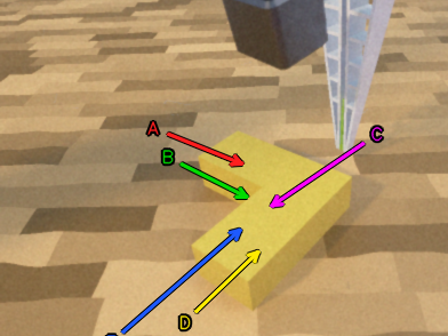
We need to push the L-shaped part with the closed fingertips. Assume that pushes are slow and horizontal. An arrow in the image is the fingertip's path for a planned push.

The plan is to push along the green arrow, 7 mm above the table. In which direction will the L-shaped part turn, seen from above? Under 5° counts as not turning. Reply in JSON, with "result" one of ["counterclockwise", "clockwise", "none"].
{"result": "none"}
